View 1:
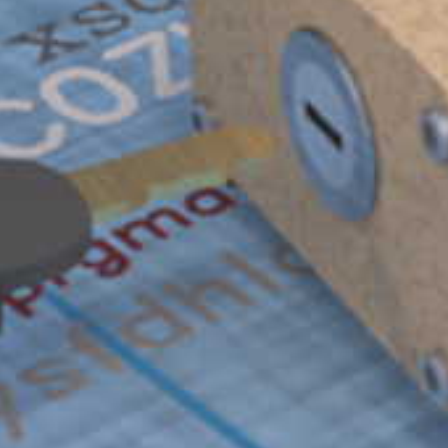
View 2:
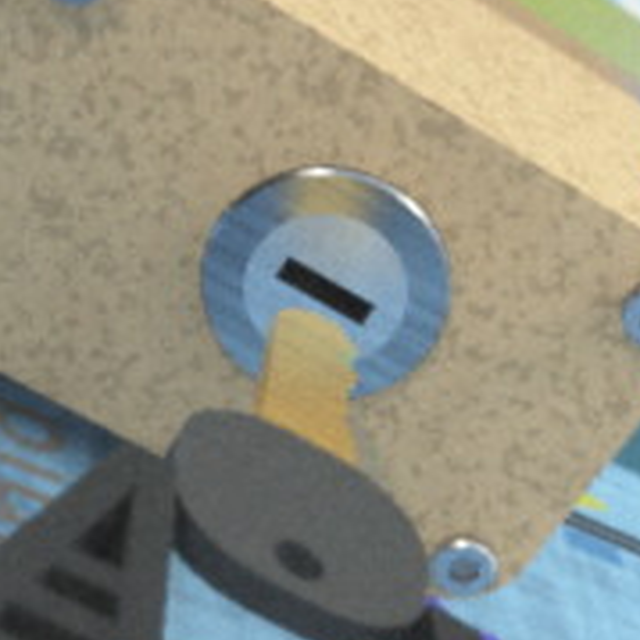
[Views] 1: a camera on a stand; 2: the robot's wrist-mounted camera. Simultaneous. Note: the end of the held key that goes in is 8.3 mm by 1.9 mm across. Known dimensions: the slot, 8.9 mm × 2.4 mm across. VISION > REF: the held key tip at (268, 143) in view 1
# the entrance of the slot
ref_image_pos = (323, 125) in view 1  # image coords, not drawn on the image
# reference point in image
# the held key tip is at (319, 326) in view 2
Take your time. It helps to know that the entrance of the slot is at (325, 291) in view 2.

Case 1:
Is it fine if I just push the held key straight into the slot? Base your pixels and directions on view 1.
Yes. It's lined up and straight, so guide it straight in.
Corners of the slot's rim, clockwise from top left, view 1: (304, 96), (342, 135), (342, 154), (305, 115)
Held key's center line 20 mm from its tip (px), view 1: (99, 193)
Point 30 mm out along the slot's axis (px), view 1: (71, 201)
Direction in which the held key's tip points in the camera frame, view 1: [0.87, -0.25, 0.42]
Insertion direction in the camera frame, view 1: [0.87, -0.26, 0.43]
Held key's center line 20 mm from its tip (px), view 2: (305, 441)
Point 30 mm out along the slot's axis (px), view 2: (306, 462)
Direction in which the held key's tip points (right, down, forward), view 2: [0.04, -0.55, 0.83]
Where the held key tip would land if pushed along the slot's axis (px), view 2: (323, 293)
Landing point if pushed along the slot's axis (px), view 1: (323, 126)
